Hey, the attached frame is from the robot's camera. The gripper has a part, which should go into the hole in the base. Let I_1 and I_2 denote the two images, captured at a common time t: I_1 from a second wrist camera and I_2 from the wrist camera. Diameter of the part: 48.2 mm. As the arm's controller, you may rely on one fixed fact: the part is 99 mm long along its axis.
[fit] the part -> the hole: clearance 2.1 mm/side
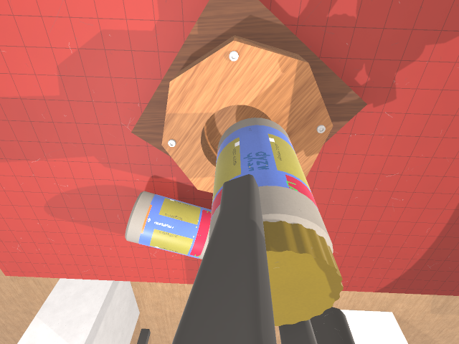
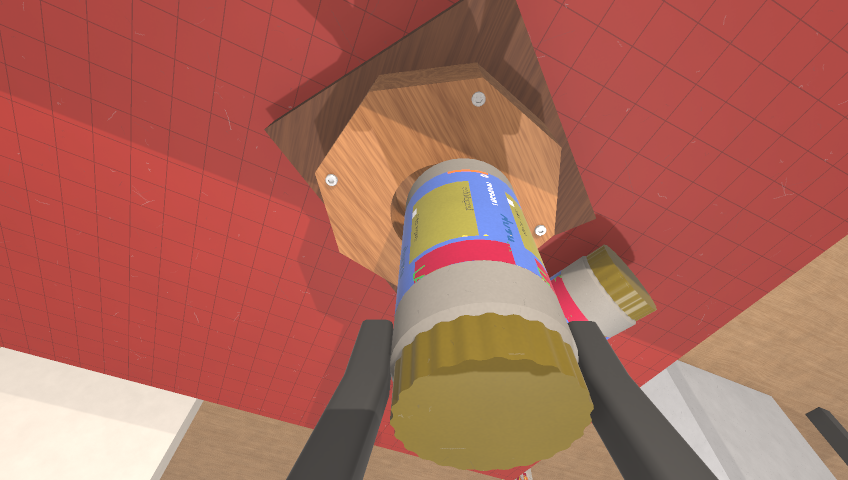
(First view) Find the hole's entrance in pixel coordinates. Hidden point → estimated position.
[239, 142]
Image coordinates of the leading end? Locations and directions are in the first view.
[253, 150]
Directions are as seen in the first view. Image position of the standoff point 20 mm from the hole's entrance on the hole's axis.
[239, 156]
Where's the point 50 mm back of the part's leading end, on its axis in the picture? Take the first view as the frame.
[260, 200]
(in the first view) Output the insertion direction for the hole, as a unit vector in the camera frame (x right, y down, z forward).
[0.03, -0.55, 0.84]
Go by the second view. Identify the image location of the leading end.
[460, 207]
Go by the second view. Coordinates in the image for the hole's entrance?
[445, 215]
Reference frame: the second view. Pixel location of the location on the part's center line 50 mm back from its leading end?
[470, 281]
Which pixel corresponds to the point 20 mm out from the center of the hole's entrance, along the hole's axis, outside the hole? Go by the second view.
[446, 239]
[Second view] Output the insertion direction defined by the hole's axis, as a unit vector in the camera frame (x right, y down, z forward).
[0.04, -0.57, 0.82]
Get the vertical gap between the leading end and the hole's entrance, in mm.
7.3 mm
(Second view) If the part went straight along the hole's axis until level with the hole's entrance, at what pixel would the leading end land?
[459, 199]
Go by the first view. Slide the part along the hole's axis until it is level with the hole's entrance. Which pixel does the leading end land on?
[253, 145]
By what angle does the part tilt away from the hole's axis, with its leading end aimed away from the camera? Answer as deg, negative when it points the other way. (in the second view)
0
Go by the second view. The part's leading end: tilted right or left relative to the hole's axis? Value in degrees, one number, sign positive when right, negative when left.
-1
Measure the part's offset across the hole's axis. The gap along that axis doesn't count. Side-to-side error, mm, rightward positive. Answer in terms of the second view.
6.8 mm
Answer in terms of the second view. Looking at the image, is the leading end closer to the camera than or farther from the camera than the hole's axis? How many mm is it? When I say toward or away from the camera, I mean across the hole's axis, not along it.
closer, 7.6 mm
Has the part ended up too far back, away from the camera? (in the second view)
No
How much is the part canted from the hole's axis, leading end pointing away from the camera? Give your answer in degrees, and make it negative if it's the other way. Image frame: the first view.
-1
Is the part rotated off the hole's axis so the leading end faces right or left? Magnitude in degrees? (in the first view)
left, 1°
